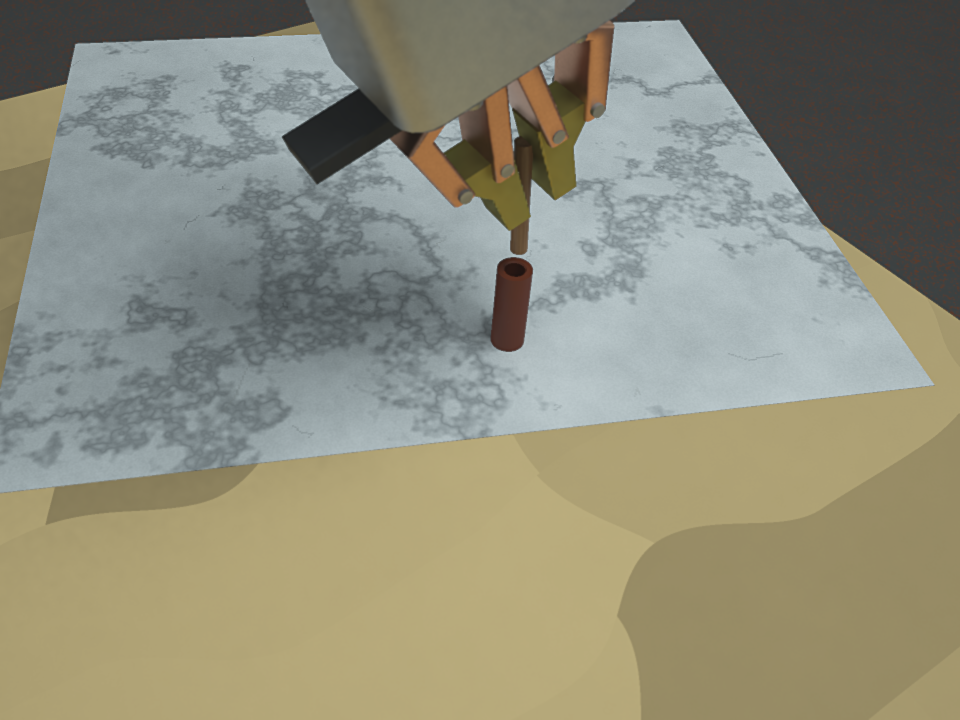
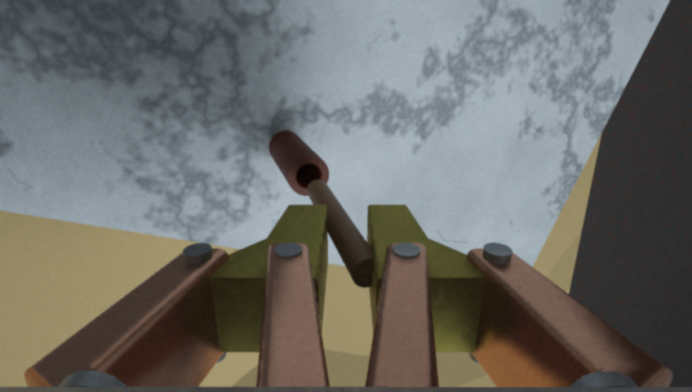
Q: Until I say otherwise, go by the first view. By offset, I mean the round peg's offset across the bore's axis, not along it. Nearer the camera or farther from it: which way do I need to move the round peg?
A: Farther from it.
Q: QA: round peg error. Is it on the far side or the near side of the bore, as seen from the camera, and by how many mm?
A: Near side, 1 mm
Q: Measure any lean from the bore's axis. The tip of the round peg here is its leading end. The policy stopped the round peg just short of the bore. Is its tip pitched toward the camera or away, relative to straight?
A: Its tip is pitched away from the camera.
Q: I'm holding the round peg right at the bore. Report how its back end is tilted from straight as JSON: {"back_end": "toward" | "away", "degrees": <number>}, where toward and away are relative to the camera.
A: {"back_end": "toward", "degrees": 2}
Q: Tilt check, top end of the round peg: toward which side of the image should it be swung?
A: Right
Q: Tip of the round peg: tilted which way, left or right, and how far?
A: 3° to the right
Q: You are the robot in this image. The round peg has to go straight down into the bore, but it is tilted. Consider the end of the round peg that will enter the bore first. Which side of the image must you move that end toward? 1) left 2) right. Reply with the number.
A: 1
